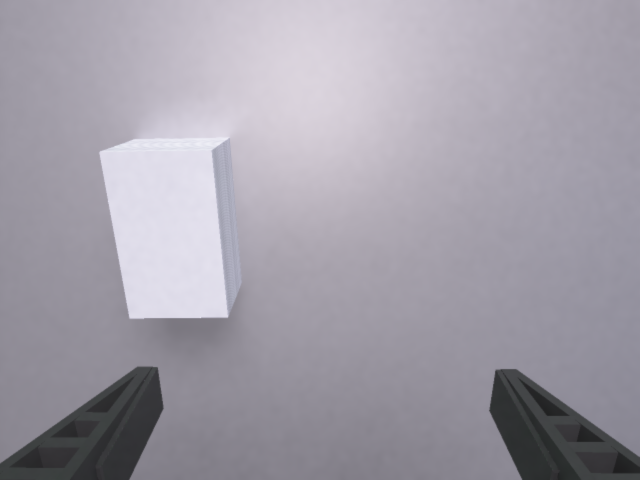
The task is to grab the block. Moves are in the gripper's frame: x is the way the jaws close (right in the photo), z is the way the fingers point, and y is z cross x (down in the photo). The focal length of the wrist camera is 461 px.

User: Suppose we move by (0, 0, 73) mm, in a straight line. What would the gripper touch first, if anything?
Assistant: The block

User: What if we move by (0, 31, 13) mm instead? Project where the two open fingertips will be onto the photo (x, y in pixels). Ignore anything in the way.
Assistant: (189, 448) and (463, 451)

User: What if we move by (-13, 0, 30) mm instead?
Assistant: (151, 322) and (412, 323)

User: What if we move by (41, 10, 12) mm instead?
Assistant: (334, 389) and (628, 391)

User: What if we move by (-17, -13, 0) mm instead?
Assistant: (82, 340) and (425, 342)
